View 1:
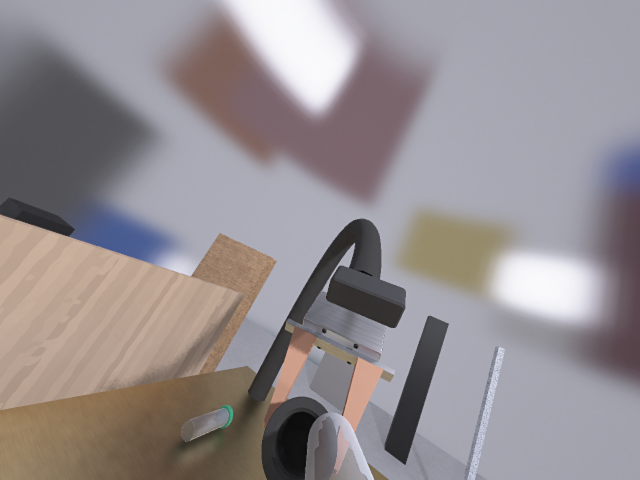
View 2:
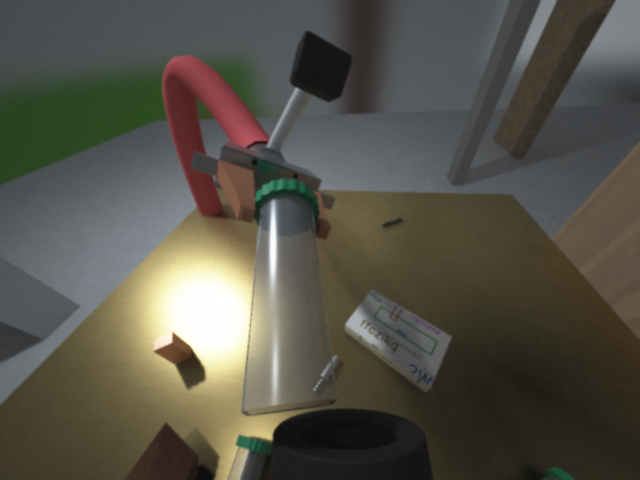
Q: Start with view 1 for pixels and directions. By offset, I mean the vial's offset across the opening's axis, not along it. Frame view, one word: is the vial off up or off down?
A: up
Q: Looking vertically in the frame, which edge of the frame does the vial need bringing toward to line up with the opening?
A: The bottom edge
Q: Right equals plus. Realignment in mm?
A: -18.6 mm
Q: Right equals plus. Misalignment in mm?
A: 18.6 mm
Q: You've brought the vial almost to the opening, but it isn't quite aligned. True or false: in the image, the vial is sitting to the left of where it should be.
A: False
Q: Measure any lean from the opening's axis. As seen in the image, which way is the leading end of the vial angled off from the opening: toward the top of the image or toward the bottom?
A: top
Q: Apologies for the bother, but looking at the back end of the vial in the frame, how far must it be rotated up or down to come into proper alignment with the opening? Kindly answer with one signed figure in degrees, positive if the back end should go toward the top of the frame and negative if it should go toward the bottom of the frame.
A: +13.5°
